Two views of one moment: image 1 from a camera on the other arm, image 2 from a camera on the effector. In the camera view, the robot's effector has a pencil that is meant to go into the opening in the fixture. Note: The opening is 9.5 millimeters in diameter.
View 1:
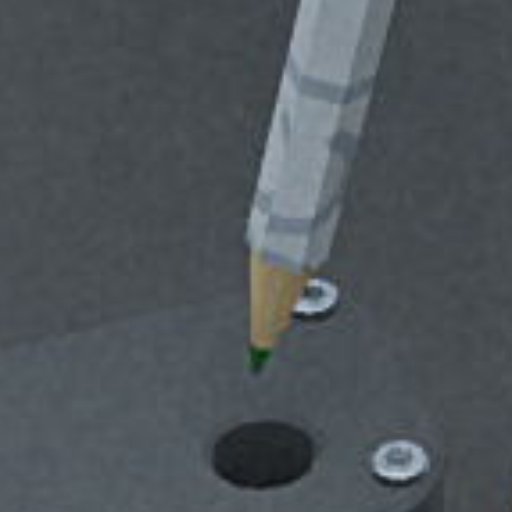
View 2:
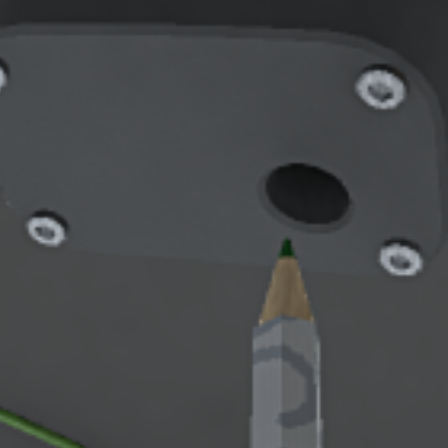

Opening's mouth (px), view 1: (263, 448)
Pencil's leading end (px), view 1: (255, 372)
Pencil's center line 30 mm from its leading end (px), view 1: (331, 67)
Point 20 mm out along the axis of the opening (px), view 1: (249, 263)
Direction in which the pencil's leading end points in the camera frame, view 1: [-0.16, 0.67, 0.73]
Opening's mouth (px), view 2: (305, 199)
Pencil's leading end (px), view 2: (287, 240)
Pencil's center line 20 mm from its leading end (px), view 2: (286, 393)
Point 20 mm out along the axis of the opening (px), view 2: (255, 335)
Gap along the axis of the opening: 8 mm
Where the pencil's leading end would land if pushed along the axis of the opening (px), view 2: (305, 191)
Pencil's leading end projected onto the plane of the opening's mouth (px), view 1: (260, 440)

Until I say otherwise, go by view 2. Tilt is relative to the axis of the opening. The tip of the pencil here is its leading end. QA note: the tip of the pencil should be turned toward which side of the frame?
Right

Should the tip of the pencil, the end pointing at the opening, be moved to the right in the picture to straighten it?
Yes

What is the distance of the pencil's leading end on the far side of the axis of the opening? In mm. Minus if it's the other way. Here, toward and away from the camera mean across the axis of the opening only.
-1

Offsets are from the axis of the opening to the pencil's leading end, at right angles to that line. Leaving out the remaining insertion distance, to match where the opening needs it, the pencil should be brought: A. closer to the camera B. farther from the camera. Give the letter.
B

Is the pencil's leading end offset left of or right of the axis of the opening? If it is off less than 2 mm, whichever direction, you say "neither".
neither

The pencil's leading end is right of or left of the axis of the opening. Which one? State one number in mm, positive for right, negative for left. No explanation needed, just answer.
0
